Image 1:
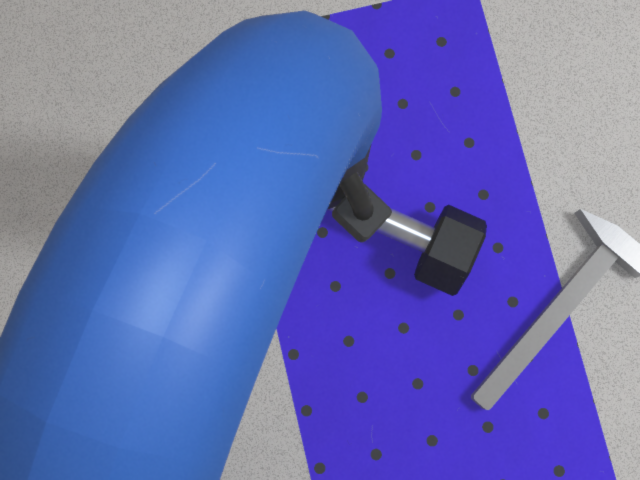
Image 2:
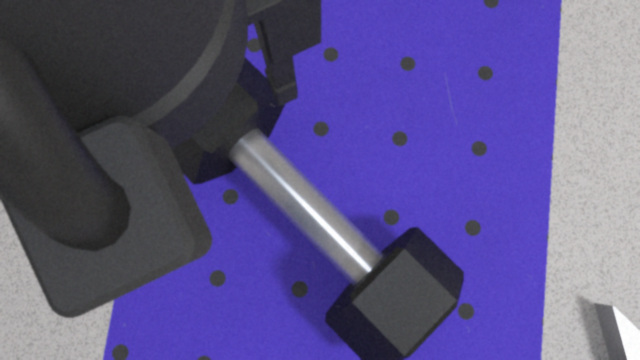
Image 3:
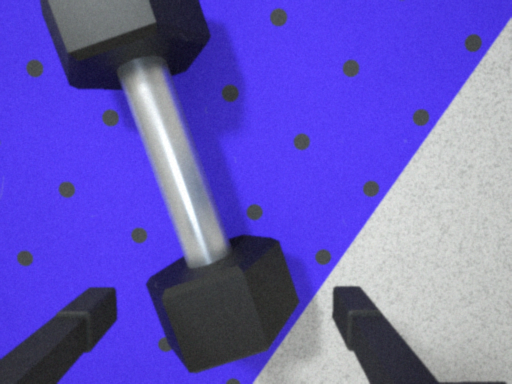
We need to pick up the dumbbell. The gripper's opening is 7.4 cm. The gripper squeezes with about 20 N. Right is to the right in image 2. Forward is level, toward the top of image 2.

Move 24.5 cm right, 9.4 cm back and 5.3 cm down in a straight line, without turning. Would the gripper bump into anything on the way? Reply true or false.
true
